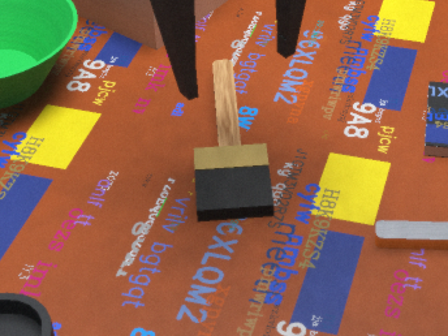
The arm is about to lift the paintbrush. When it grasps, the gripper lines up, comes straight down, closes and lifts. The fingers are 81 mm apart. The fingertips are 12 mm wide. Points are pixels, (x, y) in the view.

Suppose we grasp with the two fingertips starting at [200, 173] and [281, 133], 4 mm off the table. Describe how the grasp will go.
A finger hits the paintbrush on the way in.
